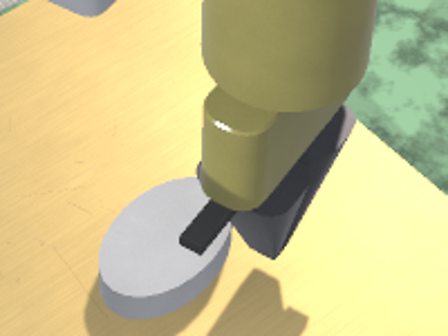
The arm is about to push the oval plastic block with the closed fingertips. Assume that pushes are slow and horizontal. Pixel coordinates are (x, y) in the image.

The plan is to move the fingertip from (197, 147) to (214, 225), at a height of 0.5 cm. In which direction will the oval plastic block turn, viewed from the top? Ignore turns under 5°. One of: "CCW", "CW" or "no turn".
CW
